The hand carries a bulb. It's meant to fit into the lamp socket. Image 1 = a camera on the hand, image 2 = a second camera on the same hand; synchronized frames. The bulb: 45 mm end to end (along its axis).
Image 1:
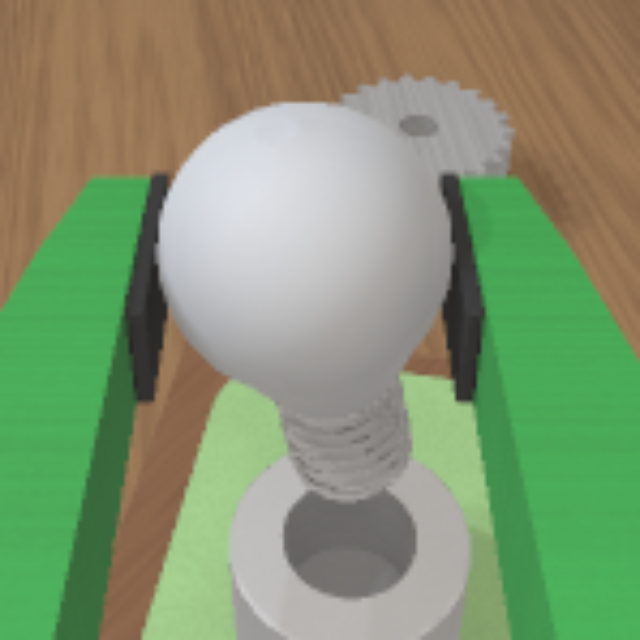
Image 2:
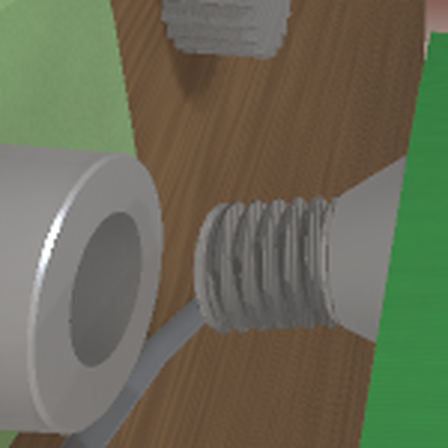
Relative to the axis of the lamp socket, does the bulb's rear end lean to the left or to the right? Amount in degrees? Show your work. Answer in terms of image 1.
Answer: Leading end at [352, 452]
30 mm back along its center line: [306, 255]
If it were straight, that would be at [360, 256]
The difference has a component of 53.5 px to the left
At about 10.27 px/mm, that's 53.5 / 10.27 = 5.2 mm
Its rear end leans asin(5.2 / 30) = 10° that way, so its leading end points to the right
Answer: left, 10 degrees
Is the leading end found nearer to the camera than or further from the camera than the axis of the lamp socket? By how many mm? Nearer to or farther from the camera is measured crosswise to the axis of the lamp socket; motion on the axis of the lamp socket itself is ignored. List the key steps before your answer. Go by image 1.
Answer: Image 1: leading end at [352, 452], lamp socket at [349, 536]
Image 2: leading end at [220, 266], lamp socket at [109, 287]
Let g be the gap along the axis, d the offset away from image 1's camera, and s the offset to the right in image 1
s ≈ 0.0 mm
In image 1 it looks 8.9 mm out along the axis: 0.56 g + 0.83 d = 8.9
In image 2 it looks 10.4 mm out along the axis: 0.92 g + 0.25 d + 0.31 s = 10.4
Solving: g = 10.3 mm, d = 3.8 mm
Answer: further, 3.8 mm
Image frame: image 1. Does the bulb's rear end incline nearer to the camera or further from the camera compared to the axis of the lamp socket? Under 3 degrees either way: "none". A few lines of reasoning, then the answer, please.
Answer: If it were straight, the bulb would be seen about 38° from end-on
It's seen about 39° from end-on
Its rear end leans 39 - 38 = 1° further from the camera, so its leading end points nearer to the camera
Answer: none
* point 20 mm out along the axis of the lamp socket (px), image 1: [354, 423]
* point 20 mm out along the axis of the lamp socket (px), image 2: [302, 301]
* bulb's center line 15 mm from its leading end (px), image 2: [356, 259]
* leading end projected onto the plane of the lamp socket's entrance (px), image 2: [124, 259]
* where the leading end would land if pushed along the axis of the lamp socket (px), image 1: [350, 507]
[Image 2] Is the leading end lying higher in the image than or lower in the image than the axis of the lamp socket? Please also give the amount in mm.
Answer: higher, 3.0 mm
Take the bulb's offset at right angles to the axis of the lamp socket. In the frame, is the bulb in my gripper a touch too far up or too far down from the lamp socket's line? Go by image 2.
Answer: up
